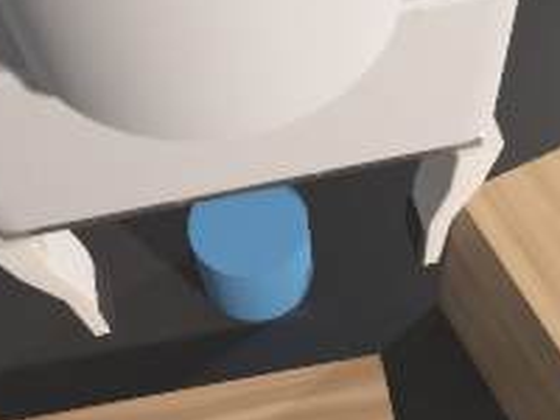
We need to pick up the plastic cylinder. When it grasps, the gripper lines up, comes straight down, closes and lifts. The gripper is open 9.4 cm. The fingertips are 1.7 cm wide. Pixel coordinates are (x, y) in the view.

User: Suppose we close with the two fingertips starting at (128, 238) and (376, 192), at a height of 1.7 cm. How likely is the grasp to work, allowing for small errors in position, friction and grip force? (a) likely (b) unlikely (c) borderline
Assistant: c
